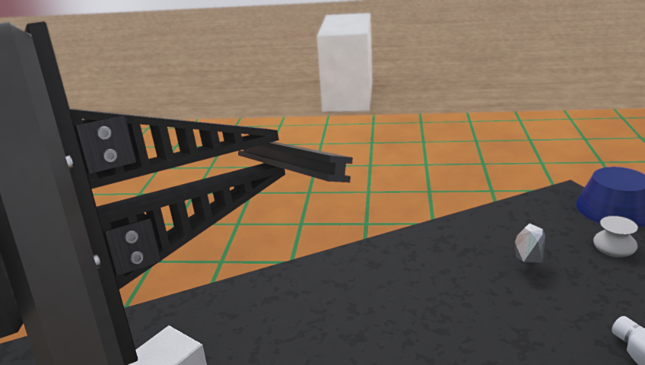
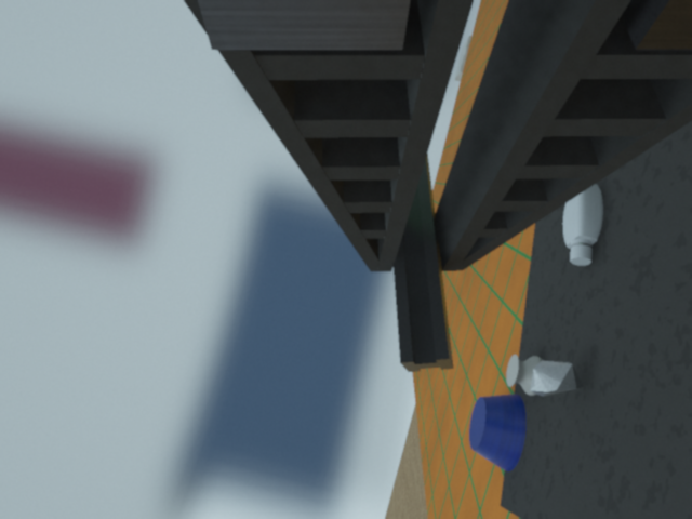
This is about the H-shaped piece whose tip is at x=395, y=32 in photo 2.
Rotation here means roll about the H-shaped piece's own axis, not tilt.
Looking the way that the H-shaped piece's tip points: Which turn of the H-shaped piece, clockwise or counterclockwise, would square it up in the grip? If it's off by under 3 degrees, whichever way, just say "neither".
clockwise
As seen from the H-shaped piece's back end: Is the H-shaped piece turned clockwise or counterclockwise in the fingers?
counterclockwise
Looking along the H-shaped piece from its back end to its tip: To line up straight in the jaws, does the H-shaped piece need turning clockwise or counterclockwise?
clockwise
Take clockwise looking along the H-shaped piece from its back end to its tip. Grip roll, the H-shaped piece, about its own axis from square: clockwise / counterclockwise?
counterclockwise
